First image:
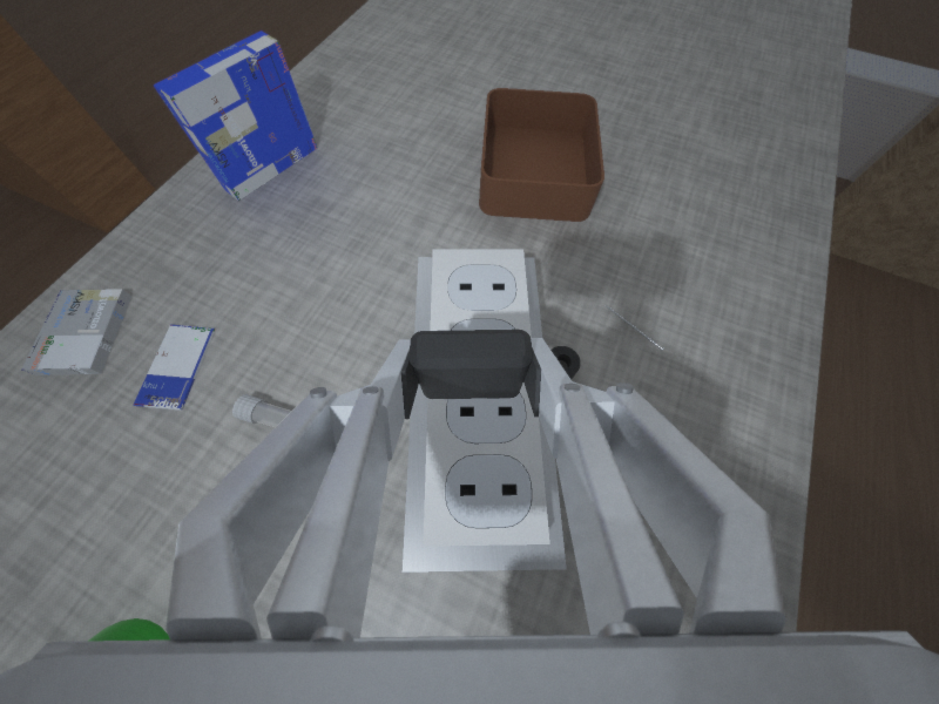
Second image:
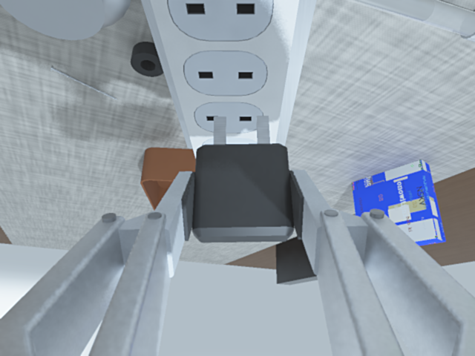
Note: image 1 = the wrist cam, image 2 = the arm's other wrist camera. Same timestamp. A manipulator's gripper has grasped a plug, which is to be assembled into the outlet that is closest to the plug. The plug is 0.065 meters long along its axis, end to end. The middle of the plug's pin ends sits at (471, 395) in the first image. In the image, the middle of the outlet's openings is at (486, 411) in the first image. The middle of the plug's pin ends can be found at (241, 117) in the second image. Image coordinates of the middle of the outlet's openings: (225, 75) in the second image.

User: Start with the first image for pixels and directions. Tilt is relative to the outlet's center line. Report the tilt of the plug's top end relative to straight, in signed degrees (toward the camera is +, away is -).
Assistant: +3°

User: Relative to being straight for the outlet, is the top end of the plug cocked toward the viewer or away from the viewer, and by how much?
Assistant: Toward the viewer, 3°

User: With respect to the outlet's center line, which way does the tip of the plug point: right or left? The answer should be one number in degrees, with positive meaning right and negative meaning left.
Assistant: 1

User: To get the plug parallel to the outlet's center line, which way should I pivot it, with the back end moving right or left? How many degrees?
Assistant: Right, 1 deg
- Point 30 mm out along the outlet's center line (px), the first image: (489, 394)
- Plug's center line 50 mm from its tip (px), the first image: (470, 360)
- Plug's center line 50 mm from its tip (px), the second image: (242, 206)
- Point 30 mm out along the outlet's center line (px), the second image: (223, 121)
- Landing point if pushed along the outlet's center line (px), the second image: (242, 75)
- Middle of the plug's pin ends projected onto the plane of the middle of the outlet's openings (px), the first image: (470, 410)
